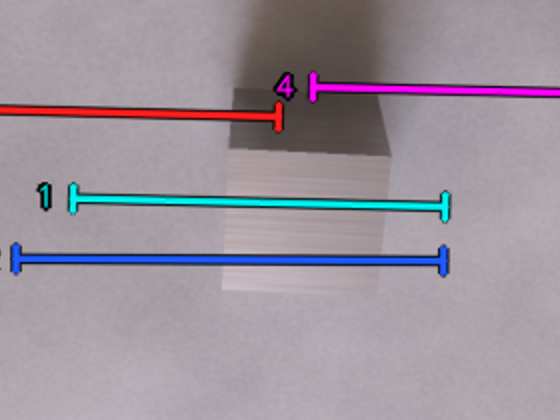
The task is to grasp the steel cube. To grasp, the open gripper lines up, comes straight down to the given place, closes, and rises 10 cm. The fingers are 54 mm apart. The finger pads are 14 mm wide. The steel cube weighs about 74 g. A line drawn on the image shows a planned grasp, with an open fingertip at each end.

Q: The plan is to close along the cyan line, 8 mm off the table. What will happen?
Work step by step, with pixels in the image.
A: Open fingertips: [73, 198] and [445, 206]
Way in: clear.
The fingers overlap it by 13 mm from their tips.
Width at the pads: 20 mm
Once gripped, the pads press on it head-on.
Weight: about 74 g
Center of mass: [302, 188], 6 mm horizontally from the middle of where it's gripped
The pads can hold that.
Answer: It's held firmly, and lifts cleanly.
